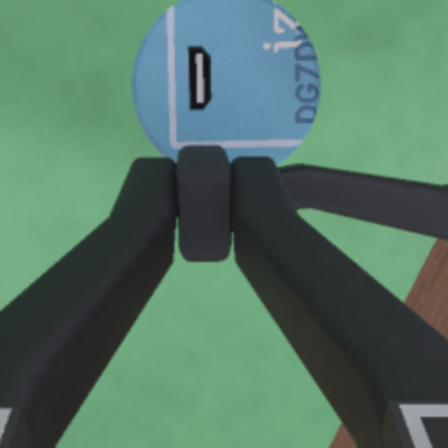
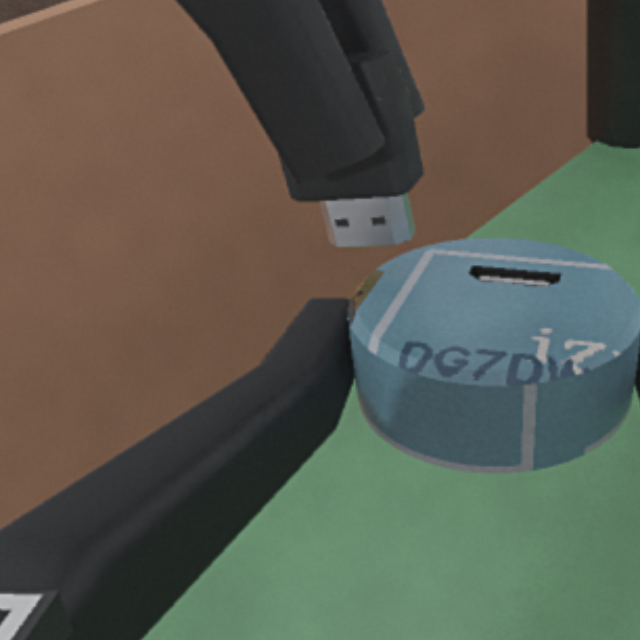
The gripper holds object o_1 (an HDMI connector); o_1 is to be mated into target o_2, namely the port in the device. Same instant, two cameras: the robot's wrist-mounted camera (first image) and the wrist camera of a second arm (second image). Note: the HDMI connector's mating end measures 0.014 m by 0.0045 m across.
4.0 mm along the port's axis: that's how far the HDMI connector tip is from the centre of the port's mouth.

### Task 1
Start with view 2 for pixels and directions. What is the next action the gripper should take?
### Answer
Swing the HDMI connector's tail end 7.9° right, pivoting on its tip. Shift the HDMI connector 22.8 mm right and 6.2 mm toward the camera. Then push it straight in.
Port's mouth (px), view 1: [199, 78]
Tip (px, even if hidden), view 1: [202, 180]
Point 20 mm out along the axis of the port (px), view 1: [199, 69]
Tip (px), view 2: [371, 241]
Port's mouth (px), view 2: [514, 276]
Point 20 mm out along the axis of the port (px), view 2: [517, 154]
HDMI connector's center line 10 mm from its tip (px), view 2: [357, 182]
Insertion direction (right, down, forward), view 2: [-0.01, 0.87, 0.49]
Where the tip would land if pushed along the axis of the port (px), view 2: [372, 263]
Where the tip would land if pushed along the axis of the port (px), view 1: [202, 179]
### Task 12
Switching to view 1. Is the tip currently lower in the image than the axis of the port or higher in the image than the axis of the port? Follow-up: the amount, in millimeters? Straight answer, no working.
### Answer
Lower, 23.6 mm
